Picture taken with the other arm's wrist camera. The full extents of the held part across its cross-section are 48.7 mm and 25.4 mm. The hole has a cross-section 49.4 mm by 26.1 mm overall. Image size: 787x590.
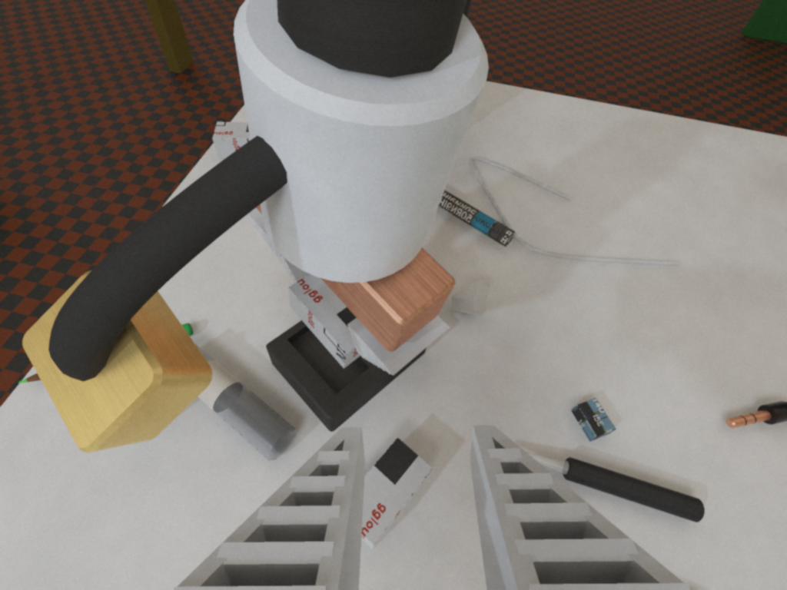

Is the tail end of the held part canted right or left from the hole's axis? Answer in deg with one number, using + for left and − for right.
-4

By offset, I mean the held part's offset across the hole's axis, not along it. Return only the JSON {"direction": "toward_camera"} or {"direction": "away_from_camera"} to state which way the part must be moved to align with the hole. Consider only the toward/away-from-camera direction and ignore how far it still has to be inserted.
{"direction": "toward_camera"}

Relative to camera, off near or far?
Far

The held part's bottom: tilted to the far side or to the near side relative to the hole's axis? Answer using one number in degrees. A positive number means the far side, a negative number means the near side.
7

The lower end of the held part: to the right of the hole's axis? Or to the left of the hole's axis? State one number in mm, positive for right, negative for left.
6

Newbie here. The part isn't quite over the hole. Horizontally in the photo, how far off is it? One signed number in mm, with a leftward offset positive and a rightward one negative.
-6 mm
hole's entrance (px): (327, 353)
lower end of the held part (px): (333, 324)
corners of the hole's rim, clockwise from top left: (286, 339), (319, 316), (369, 367), (336, 394)
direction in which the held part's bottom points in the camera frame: [-0.16, 0.48, 0.86]
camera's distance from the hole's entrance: 27.5 cm
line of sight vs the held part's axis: 25°
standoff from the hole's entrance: 30 mm
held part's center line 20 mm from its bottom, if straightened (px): (332, 304)
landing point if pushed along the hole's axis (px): (336, 348)
